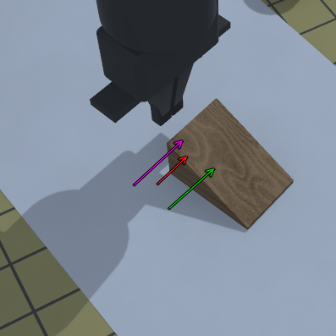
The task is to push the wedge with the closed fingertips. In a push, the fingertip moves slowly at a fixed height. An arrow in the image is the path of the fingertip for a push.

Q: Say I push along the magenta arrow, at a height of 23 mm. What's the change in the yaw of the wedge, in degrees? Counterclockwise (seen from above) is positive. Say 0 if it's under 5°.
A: -25
